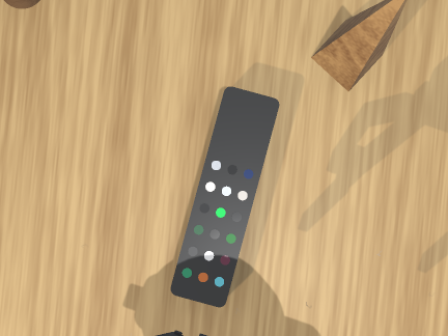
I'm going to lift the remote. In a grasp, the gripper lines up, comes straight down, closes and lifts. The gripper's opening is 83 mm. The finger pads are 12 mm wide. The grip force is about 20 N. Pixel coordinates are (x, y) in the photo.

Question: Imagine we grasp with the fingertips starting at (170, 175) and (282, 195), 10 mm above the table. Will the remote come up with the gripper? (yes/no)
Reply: yes
